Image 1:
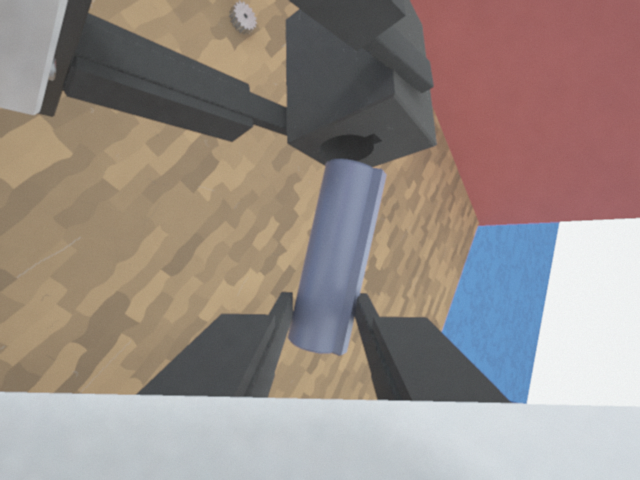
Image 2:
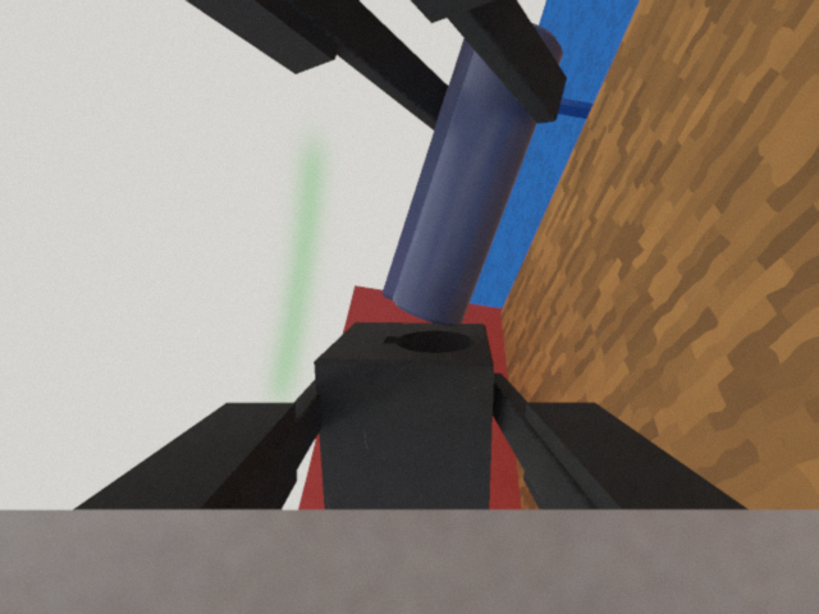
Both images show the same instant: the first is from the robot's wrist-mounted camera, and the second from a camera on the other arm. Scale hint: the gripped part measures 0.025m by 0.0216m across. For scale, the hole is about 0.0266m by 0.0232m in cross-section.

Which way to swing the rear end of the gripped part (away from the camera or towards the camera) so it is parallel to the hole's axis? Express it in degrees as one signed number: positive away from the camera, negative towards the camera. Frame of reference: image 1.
-11

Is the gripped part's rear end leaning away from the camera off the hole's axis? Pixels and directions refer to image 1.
Yes

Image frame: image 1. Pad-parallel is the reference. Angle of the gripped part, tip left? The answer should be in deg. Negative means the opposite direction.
-12

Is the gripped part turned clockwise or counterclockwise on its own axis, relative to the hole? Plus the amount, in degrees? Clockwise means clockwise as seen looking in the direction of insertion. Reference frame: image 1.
Clockwise, 12°

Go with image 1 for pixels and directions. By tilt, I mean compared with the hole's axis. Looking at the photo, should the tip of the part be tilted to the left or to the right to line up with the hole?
To the left.

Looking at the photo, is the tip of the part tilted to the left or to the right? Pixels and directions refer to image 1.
To the right.

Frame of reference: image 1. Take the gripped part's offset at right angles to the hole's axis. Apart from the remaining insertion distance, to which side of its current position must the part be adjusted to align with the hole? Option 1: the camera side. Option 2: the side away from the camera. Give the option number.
2

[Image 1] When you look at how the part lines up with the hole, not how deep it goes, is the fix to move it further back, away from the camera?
Yes
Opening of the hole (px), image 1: (346, 150)
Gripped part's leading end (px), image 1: (351, 167)
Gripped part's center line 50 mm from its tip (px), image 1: (325, 285)
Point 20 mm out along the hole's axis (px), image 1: (348, 194)
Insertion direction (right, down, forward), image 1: [-0.03, -0.98, 0.21]
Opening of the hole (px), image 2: (434, 340)
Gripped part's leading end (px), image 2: (426, 312)
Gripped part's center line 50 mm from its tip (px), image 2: (487, 140)
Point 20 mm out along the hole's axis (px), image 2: (434, 274)
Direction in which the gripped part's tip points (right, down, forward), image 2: [-0.32, 0.92, 0.23]
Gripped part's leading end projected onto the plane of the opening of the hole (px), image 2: (426, 340)
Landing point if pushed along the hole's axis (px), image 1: (350, 148)
